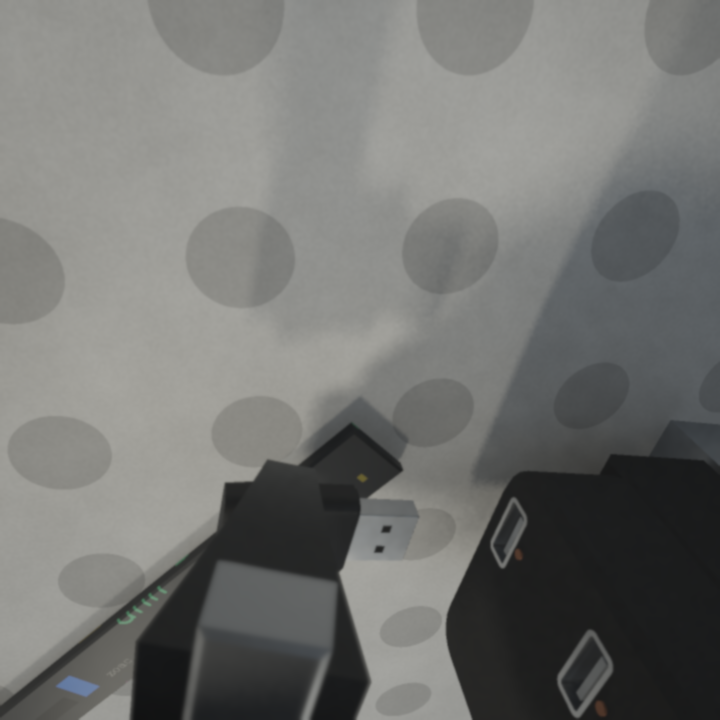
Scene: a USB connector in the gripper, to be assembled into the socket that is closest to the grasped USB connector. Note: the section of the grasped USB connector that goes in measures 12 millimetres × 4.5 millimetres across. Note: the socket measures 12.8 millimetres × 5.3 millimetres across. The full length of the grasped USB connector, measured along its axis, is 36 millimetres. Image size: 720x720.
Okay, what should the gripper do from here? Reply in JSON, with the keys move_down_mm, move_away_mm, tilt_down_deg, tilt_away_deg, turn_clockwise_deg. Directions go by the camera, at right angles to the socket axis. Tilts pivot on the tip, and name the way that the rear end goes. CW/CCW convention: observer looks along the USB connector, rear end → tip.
{"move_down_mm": 0.0, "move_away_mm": 0.0, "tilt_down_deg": 0, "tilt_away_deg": 0, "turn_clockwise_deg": 0}
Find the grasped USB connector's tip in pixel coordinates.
(408, 530)
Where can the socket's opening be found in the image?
(508, 533)
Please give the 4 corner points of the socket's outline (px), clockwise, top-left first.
(513, 500), (525, 519), (502, 565), (492, 544)
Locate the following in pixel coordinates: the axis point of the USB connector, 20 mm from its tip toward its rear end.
(306, 528)
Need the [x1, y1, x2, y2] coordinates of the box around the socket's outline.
[492, 500, 525, 565]
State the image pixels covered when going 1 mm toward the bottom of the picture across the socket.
5.1
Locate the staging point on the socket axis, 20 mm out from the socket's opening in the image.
(417, 531)
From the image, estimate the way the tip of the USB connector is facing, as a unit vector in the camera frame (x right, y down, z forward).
[0.95, 0.10, 0.28]
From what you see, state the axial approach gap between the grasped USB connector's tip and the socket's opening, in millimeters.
21.9
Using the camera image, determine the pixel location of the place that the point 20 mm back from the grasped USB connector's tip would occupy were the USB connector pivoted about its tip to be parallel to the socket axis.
(306, 528)
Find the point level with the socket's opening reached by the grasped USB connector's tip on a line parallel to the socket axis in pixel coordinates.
(508, 532)
